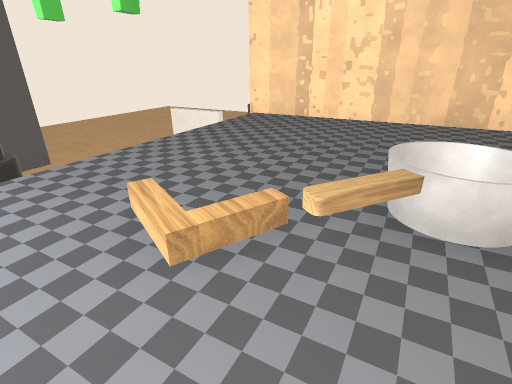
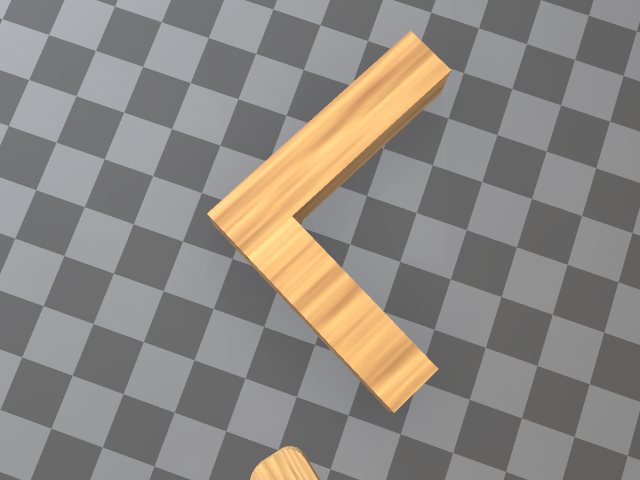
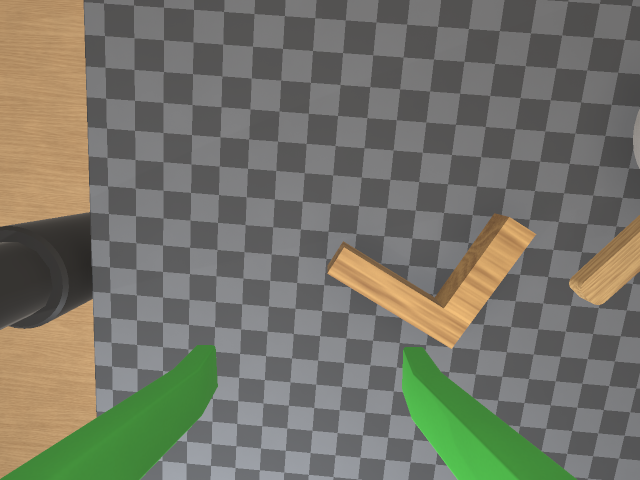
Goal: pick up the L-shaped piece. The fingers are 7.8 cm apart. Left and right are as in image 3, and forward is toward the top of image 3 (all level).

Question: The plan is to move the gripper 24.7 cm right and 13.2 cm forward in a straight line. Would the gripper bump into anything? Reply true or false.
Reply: false
